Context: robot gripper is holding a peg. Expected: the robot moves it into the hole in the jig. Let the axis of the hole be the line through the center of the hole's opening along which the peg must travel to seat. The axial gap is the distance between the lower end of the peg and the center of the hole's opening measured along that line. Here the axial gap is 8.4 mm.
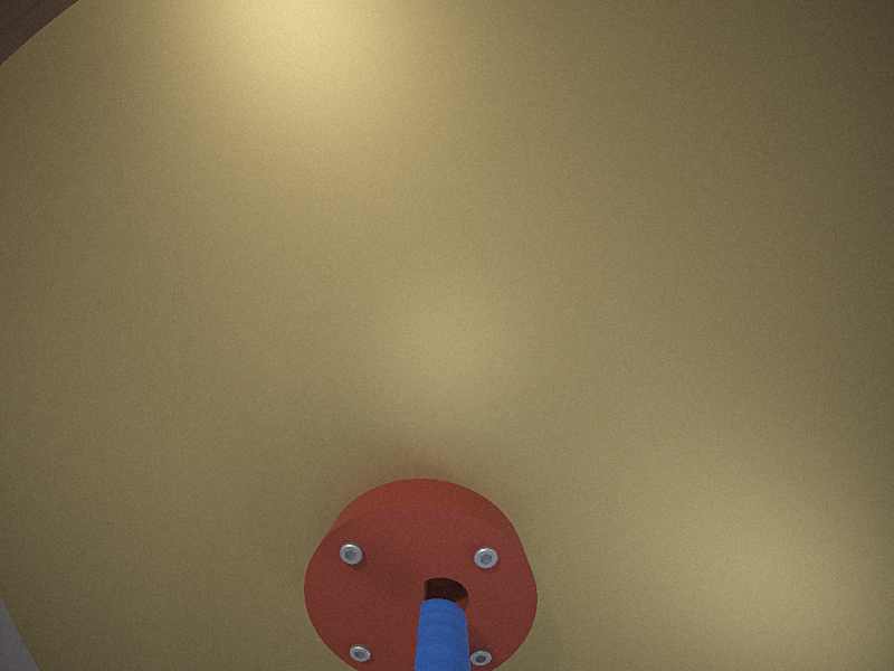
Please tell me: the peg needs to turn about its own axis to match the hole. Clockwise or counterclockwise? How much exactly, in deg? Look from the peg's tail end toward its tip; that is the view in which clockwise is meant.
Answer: 0°
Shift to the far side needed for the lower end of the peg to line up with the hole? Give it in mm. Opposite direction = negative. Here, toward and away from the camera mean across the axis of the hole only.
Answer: -0.9
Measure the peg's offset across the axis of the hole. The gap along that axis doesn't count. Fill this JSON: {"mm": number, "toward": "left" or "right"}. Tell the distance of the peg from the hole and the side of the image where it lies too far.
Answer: {"mm": 0.7, "toward": "left"}
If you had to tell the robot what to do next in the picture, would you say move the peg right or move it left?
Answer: I'd say move it right.
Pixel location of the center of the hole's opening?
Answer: (440,600)
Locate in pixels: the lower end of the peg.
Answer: (437,619)
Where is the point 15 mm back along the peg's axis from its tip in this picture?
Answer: (436,653)
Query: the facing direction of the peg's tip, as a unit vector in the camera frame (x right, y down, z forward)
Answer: [0.00, 0.07, 1.00]
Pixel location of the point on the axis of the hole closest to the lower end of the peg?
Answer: (440,617)
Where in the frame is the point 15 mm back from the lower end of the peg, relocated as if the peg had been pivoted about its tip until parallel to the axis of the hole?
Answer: (436,655)
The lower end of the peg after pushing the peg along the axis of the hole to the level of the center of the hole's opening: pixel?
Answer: (438,602)
